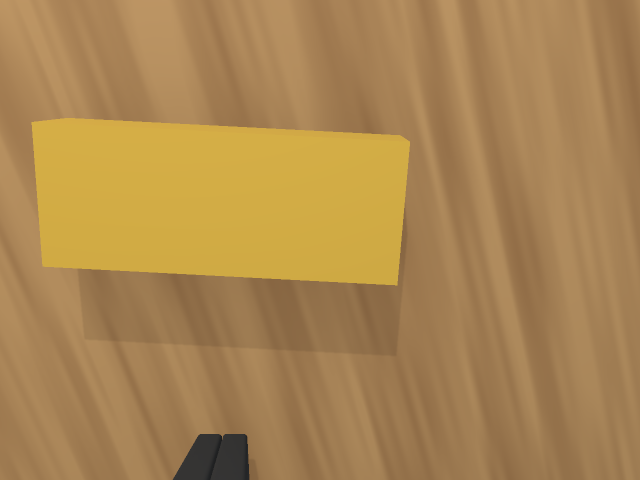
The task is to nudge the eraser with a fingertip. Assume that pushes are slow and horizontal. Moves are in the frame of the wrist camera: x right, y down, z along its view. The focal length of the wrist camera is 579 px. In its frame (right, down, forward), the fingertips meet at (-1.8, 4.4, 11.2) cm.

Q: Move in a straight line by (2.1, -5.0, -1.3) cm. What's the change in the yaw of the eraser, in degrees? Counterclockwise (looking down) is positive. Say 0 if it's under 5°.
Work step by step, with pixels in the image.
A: The push goes from (224, 468) to (336, 205).
In the image, it goes mostly up.
The center of mass is at (227, 198).
The push's line passes right of the center of mass.
Pushing up, right of the center of mass, turns it counterclockwise.
Answer: 32
